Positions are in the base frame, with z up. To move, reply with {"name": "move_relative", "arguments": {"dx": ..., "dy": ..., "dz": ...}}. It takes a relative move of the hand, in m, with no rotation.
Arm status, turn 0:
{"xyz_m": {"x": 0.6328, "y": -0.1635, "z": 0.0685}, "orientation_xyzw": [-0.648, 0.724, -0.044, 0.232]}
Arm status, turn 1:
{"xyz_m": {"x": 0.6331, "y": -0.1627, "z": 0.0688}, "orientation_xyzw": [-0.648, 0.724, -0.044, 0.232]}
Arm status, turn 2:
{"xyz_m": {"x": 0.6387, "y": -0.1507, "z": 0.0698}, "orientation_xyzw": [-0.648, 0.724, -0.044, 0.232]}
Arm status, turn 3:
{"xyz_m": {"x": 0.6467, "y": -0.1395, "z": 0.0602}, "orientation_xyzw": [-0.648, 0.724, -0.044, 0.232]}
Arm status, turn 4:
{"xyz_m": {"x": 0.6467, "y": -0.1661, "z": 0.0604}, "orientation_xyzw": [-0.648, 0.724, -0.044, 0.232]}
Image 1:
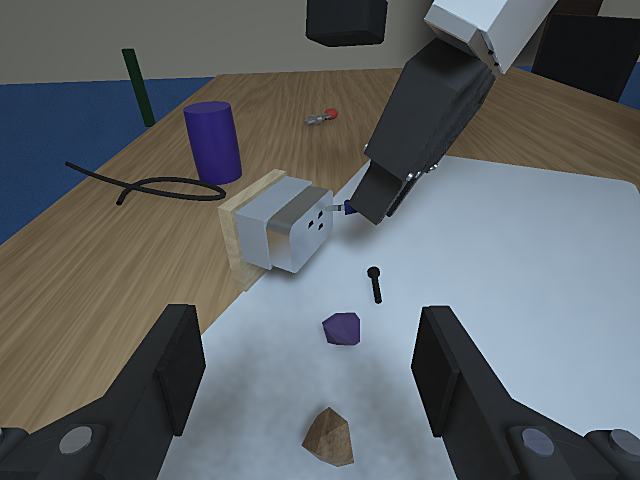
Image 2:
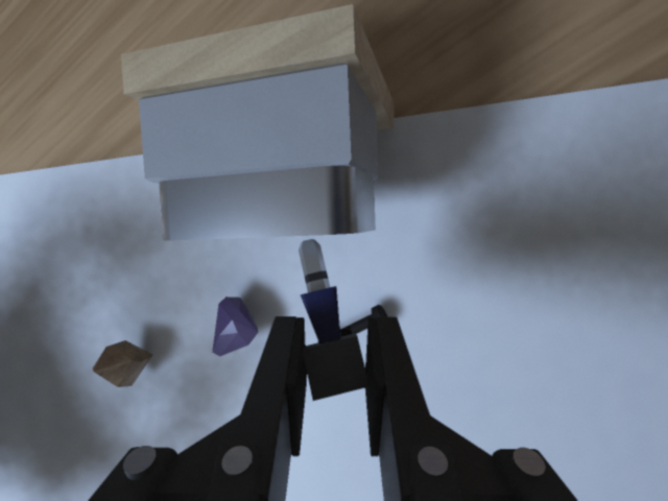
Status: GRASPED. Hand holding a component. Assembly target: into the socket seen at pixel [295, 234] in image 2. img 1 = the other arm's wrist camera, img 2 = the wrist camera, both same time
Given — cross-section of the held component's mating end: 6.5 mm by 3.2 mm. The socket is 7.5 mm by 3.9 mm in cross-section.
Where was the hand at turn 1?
{"x": 0.6331, "y": -0.1627, "z": 0.0688}

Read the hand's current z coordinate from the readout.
0.0604

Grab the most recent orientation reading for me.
[-0.648, 0.724, -0.044, 0.232]
